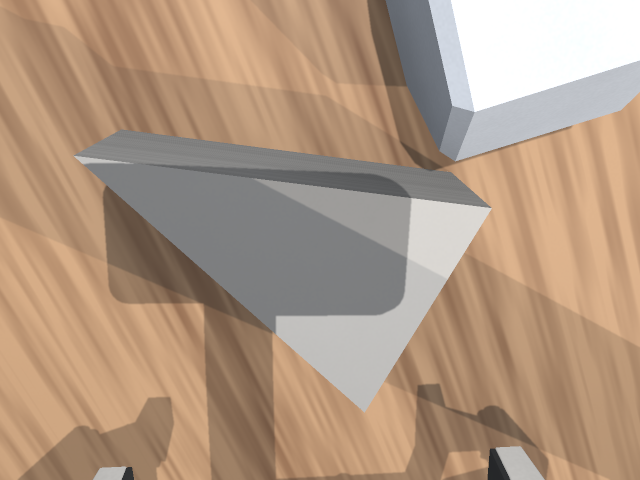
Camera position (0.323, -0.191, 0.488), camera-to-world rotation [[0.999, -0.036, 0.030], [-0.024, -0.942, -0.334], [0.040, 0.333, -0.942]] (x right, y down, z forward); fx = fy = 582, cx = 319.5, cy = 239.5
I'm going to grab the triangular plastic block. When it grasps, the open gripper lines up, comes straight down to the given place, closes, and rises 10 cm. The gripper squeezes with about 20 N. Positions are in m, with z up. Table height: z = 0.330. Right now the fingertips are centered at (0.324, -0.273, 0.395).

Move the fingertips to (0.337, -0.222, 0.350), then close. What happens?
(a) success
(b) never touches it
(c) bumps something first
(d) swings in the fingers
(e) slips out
c
